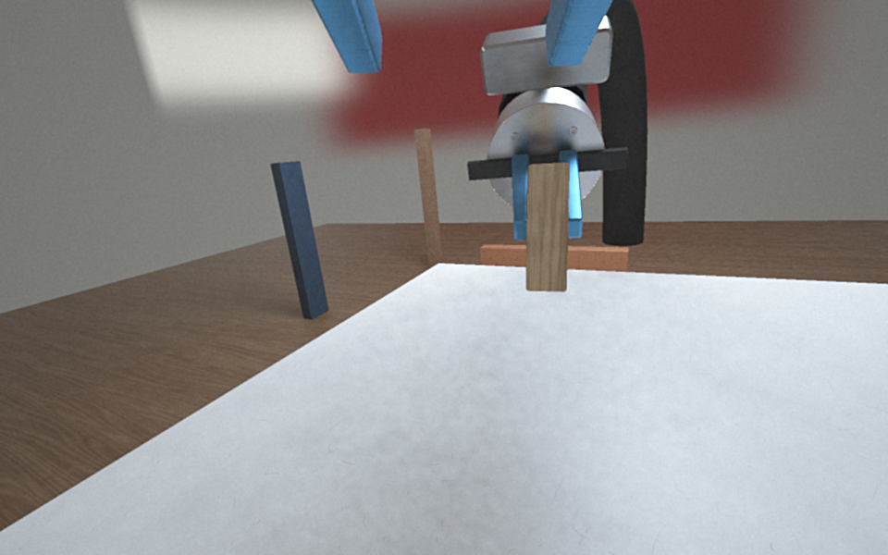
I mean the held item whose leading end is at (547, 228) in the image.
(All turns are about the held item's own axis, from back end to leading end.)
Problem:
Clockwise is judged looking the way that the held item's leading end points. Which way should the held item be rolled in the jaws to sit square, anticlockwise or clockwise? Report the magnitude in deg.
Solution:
2 degrees clockwise
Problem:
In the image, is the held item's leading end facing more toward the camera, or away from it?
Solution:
Toward
